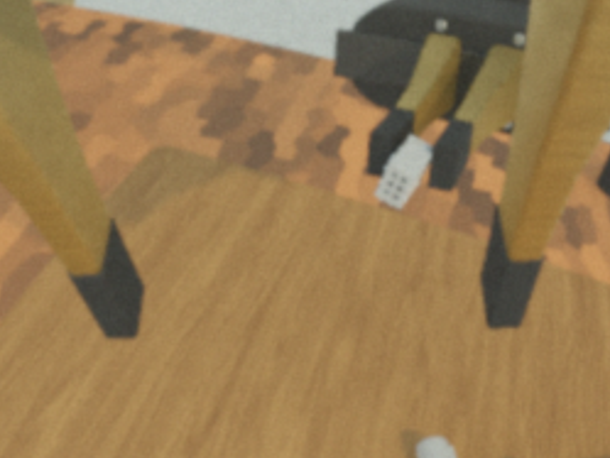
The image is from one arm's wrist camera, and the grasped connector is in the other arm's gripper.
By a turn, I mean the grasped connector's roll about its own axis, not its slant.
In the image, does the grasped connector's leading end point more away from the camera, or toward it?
Toward

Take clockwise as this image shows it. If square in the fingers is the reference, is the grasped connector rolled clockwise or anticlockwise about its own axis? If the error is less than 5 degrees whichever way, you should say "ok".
Clockwise

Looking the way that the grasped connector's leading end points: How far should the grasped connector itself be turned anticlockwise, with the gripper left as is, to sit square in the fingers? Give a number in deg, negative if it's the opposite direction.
-18
